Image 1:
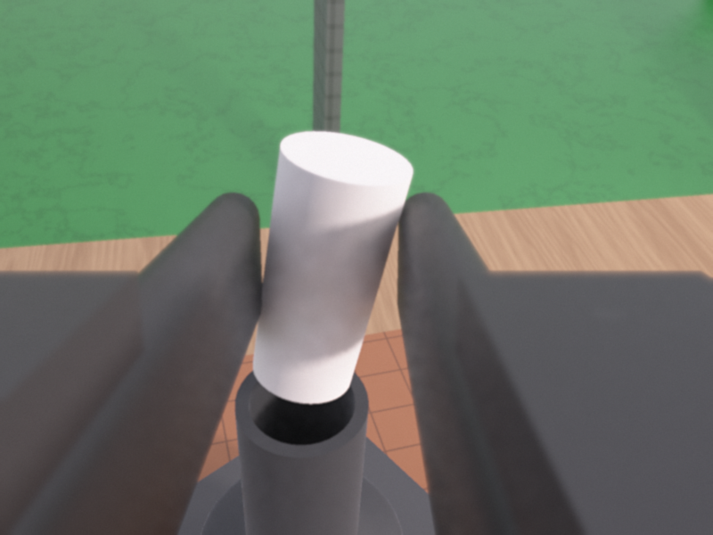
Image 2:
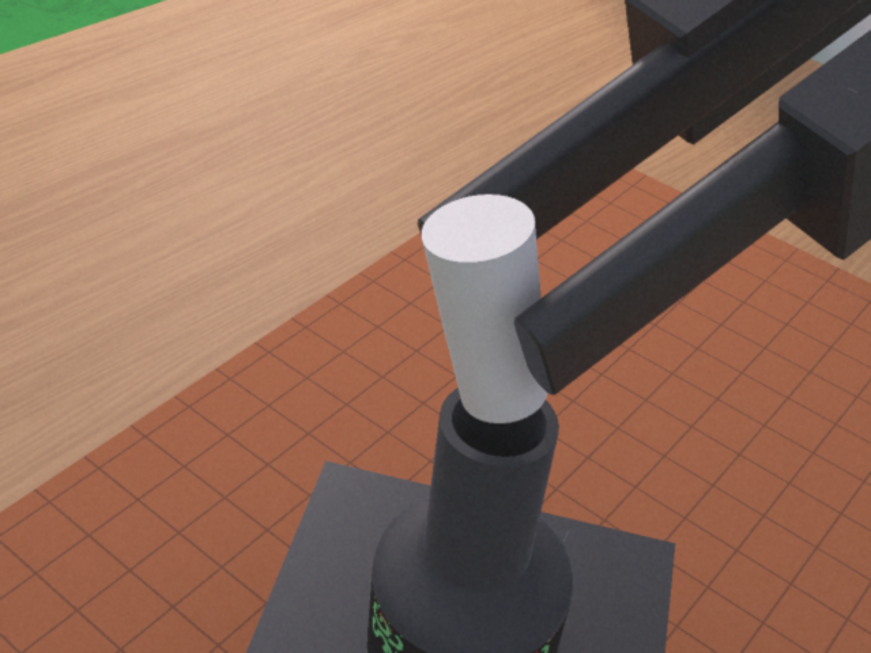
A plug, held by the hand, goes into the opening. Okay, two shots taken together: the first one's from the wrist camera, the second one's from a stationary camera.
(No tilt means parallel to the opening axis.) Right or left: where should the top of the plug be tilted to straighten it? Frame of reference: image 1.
left
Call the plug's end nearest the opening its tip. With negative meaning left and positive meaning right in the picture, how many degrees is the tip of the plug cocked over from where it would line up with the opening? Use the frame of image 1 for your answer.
-10°
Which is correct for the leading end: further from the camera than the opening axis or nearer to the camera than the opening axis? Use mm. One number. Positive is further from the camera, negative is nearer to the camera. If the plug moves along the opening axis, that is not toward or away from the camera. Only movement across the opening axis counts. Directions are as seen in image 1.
0.0
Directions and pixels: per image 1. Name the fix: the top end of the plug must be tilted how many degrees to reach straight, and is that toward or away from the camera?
10 degrees toward the camera
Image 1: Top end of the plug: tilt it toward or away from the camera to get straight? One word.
toward
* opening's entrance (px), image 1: (302, 401)
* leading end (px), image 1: (302, 370)
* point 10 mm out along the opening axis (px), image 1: (302, 365)
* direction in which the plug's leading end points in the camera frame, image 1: [-0.20, 0.86, 0.47]
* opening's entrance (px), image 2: (499, 420)
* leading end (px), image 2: (504, 391)
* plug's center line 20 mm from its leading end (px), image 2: (492, 318)
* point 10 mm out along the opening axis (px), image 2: (505, 387)
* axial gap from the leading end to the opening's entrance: 8.7 mm
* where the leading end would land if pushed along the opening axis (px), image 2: (499, 420)
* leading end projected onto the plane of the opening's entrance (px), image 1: (302, 401)
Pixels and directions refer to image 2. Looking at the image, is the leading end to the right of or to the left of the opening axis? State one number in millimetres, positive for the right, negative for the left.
0.0
